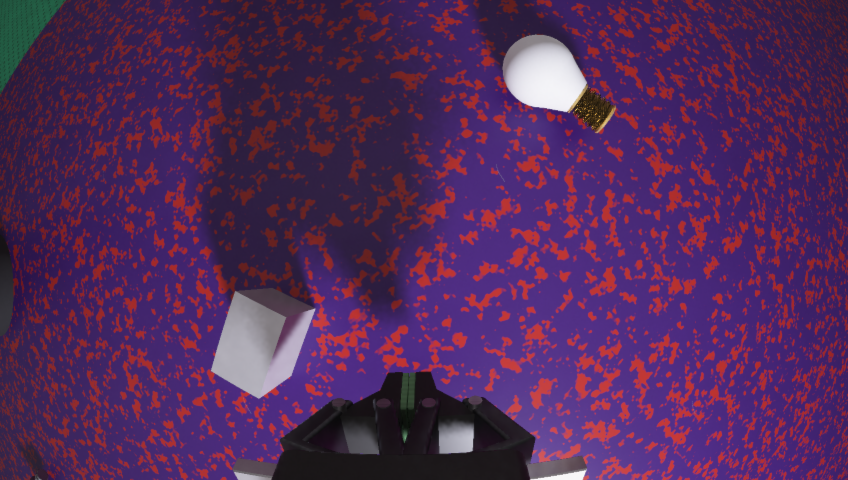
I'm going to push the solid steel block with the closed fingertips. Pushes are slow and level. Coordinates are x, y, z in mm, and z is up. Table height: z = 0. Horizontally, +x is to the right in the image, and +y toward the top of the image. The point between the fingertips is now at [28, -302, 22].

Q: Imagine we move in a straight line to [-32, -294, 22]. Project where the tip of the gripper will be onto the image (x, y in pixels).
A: [264, 363]

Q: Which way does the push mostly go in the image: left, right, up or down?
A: left

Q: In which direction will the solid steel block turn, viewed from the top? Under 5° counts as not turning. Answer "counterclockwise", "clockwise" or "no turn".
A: clockwise

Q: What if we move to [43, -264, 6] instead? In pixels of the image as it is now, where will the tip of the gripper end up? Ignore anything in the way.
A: [447, 293]

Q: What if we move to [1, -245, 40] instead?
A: [326, 241]
